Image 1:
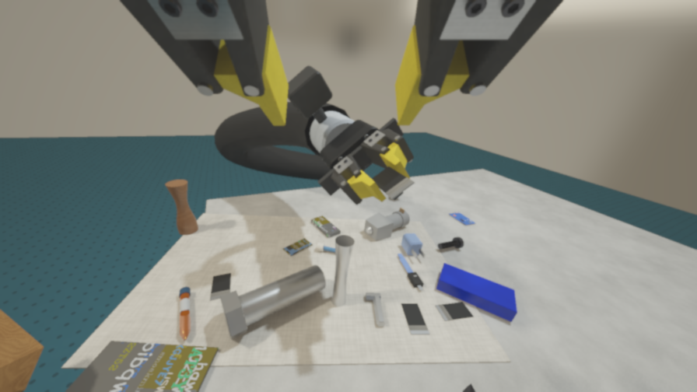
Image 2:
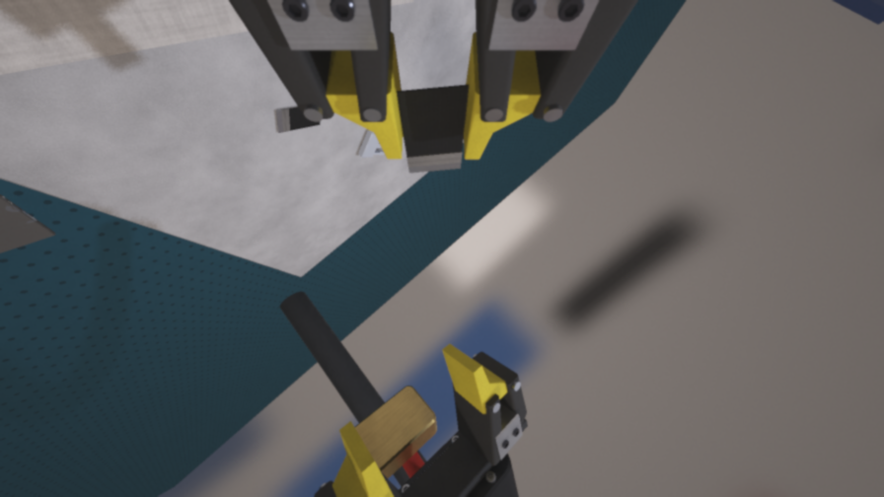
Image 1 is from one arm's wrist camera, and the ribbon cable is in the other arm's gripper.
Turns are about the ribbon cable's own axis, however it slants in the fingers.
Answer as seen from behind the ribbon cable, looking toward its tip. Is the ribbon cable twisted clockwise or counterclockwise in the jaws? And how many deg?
Counterclockwise, 6°

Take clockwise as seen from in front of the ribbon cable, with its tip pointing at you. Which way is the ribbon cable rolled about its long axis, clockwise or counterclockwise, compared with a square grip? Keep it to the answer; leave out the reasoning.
Clockwise

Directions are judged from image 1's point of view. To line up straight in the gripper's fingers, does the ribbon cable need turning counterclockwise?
Yes

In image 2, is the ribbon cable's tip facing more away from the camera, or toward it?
Away
